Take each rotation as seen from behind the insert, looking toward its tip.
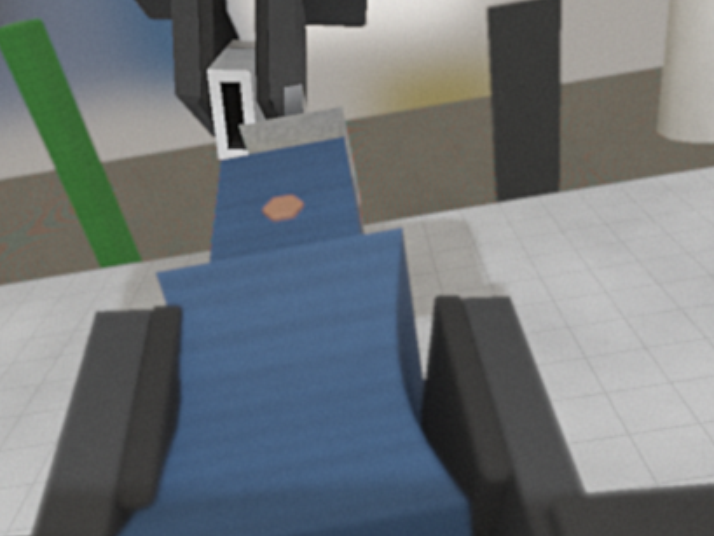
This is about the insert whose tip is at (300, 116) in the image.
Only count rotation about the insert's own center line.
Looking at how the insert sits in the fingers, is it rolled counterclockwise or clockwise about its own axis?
Counterclockwise

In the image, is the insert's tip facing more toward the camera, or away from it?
Away
